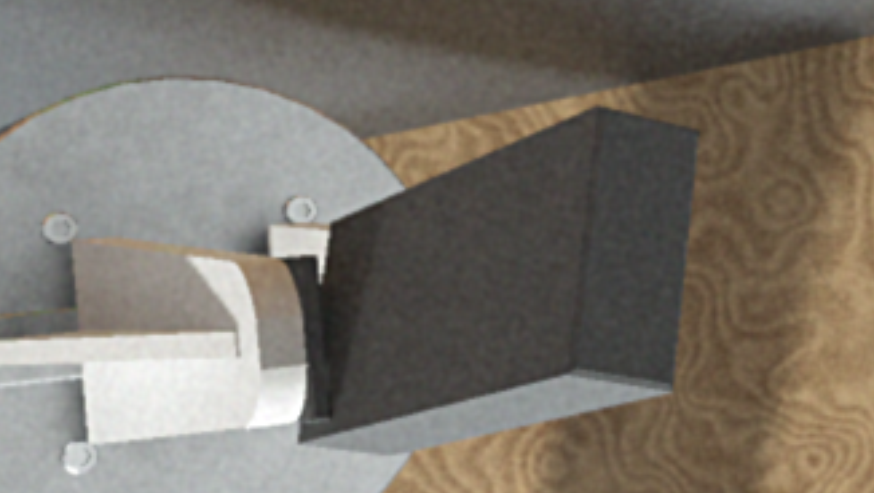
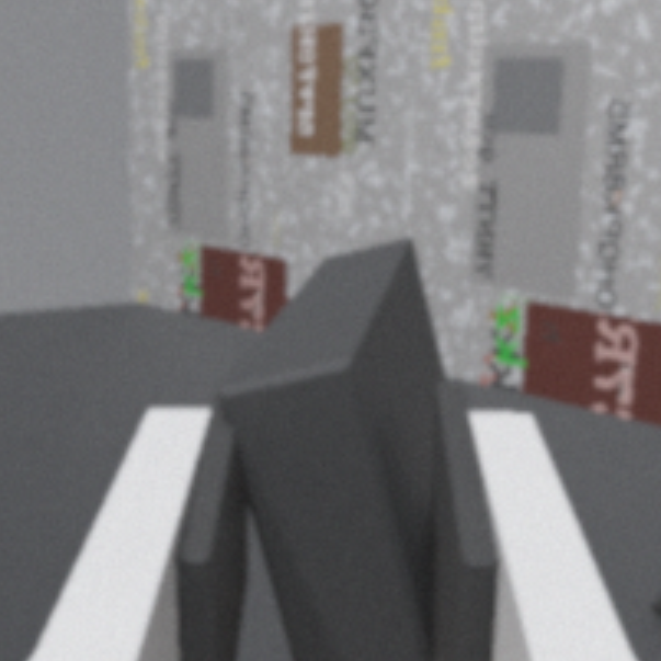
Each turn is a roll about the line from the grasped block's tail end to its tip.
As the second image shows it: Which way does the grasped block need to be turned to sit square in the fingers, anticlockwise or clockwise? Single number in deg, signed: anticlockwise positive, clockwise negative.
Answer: -15.1

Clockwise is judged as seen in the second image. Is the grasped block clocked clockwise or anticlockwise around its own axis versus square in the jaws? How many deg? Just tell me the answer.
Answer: 15.1° anticlockwise
